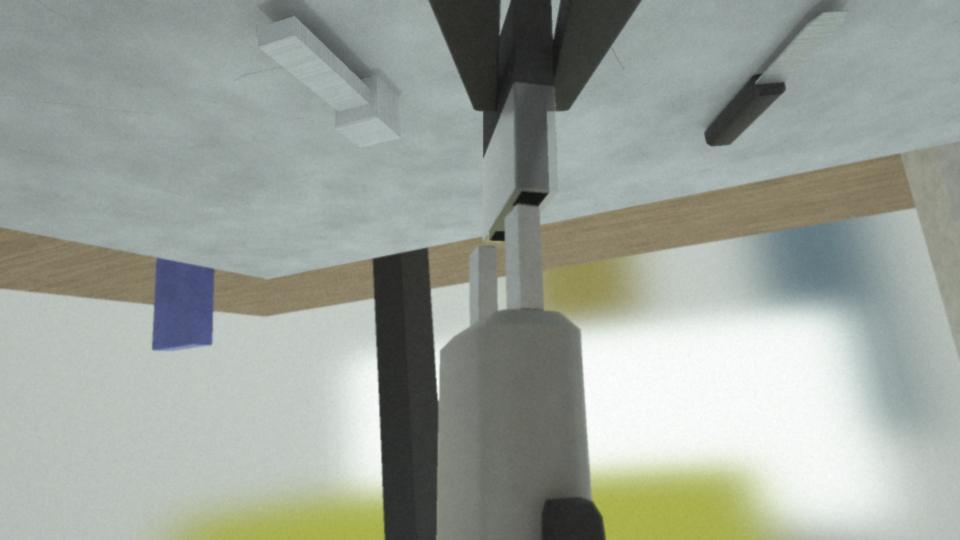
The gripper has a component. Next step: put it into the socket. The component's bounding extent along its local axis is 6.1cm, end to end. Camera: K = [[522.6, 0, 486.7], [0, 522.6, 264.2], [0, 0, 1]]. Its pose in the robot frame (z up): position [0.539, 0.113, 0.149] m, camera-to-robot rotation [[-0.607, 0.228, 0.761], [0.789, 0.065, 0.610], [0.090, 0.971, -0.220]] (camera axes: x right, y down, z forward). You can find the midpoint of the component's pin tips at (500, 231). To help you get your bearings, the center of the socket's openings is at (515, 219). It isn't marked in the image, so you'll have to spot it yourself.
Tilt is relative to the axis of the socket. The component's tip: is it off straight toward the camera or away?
Away, by 3°.
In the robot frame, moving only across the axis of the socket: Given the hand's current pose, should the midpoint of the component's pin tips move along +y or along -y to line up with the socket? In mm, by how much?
+y, 2.6 mm
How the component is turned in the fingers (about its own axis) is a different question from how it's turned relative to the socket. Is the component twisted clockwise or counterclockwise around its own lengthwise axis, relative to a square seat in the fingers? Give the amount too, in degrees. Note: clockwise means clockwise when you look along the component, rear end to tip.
counterclockwise, 1°
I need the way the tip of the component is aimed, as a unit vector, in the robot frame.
[0.01, 0.11, -0.99]
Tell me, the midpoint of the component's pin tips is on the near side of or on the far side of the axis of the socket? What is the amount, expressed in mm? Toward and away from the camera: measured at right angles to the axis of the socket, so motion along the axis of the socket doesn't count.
near side, 0.6 mm
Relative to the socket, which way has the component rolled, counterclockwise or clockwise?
clockwise
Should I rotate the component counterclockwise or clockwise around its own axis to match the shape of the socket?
counterclockwise
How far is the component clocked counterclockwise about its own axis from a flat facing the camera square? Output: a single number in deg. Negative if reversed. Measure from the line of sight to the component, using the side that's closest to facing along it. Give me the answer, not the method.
-20
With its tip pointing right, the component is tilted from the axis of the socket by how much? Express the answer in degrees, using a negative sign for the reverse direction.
-1
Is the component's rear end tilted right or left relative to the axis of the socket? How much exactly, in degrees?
right, 1°
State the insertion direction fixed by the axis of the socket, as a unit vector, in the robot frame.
[-0.03, 0.09, -1.00]
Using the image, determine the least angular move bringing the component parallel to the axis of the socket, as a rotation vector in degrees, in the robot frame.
[-1, 3, 0]
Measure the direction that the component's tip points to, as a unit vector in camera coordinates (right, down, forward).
[-0.01, -0.96, 0.29]
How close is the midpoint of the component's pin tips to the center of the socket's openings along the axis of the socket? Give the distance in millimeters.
2.5 mm
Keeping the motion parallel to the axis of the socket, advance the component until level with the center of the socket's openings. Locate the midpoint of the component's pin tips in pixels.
(500, 219)
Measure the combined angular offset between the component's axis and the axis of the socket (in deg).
3°
